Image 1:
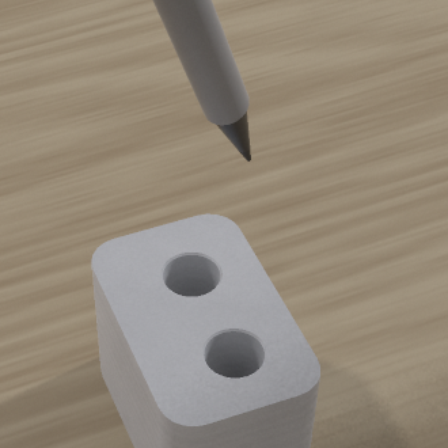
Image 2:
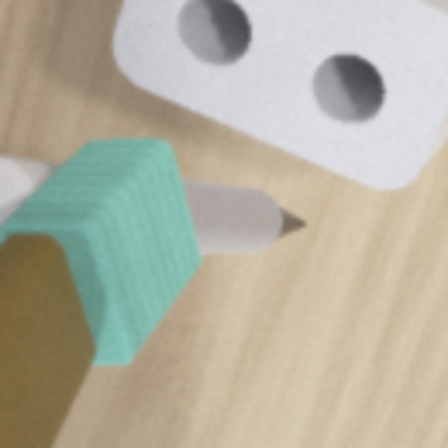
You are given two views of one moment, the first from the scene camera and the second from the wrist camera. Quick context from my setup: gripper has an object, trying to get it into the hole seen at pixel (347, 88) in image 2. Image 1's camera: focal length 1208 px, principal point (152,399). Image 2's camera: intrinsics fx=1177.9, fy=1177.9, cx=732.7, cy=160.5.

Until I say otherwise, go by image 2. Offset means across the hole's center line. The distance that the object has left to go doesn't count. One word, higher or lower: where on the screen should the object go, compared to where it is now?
higher
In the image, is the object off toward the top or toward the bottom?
Bottom
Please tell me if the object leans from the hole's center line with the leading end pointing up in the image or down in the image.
Down
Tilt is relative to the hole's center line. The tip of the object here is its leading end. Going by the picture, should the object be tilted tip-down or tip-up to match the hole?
tip-up
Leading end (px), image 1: (248,159)
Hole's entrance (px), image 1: (191,274)
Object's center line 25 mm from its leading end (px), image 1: (223,97)
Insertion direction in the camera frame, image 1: [0.02, 0.61, 0.79]
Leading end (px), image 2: (303,224)
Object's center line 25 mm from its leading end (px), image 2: (242,220)
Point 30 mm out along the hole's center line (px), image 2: (290,135)
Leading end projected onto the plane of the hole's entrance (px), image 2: (349,176)
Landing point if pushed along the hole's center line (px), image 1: (244,239)
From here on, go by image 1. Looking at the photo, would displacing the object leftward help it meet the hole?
Yes
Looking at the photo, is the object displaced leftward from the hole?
No
